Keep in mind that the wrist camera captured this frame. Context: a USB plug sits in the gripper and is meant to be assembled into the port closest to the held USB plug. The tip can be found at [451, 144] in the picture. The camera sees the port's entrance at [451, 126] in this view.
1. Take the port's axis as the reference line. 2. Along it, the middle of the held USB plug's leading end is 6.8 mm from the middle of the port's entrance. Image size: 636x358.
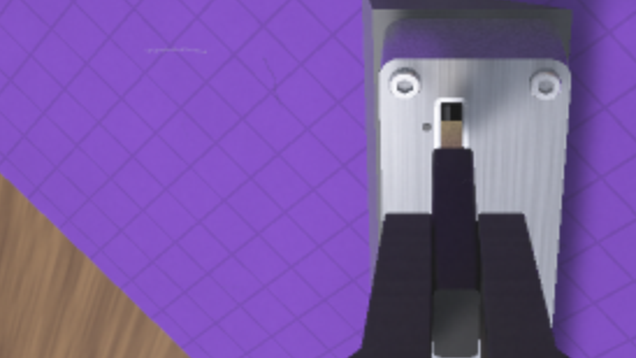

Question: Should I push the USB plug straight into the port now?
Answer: Yes. It's lined up and straight, so guide it straight in.
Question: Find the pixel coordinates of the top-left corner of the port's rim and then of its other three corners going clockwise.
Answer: [440, 102], [463, 102], [462, 150], [439, 150]
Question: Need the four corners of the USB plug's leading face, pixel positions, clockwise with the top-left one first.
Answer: [440, 120], [462, 120], [461, 168], [440, 167]
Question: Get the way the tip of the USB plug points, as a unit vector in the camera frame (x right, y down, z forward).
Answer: [0.00, -0.42, 0.91]
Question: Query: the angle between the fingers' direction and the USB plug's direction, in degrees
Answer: 0°
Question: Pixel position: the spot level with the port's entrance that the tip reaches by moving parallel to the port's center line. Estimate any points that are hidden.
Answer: [450, 126]
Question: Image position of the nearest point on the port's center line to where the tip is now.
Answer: [451, 144]
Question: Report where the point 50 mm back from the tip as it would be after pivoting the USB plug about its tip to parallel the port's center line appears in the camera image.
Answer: [456, 319]
